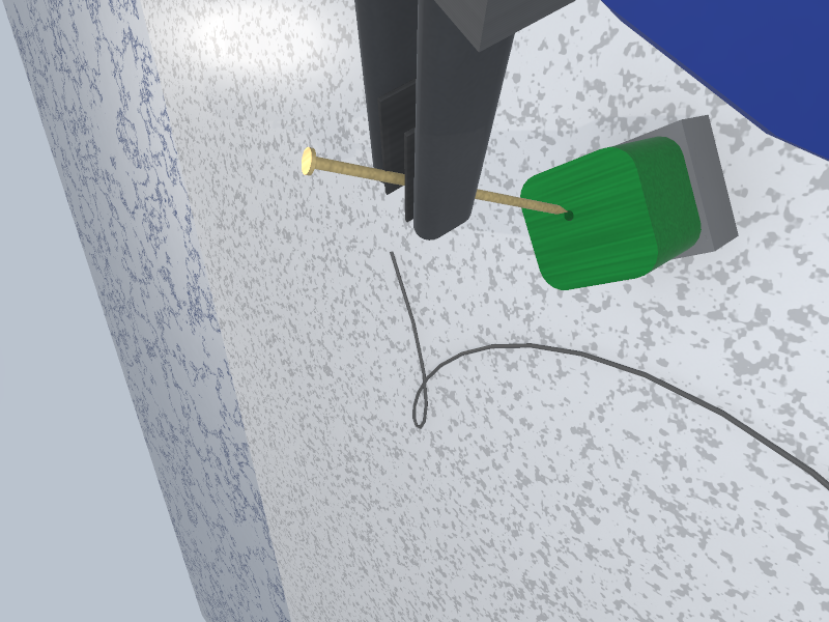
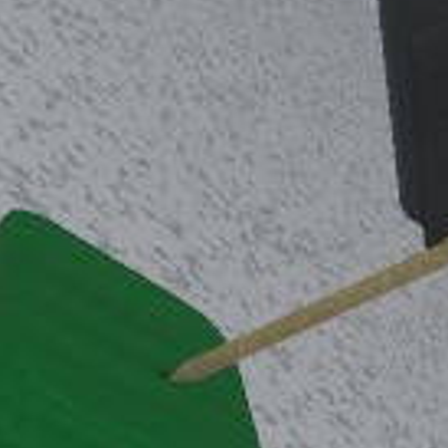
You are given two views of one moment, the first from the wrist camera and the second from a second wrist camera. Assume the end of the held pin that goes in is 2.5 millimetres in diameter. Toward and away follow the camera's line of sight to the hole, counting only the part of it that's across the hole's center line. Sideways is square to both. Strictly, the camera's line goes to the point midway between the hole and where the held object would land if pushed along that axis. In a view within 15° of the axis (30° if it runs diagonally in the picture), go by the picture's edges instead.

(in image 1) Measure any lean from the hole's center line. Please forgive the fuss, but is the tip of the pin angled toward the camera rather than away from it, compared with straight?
Yes
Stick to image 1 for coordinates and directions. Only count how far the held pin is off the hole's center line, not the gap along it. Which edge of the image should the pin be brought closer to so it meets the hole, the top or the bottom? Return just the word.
bottom
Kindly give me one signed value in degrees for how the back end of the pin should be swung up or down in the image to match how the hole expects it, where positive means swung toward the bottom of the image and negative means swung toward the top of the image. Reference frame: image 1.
+20°
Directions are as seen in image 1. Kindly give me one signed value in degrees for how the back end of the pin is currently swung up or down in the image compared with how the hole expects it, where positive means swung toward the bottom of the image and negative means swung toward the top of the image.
-20°
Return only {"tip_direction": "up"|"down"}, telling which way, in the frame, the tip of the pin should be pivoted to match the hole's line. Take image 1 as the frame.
{"tip_direction": "up"}
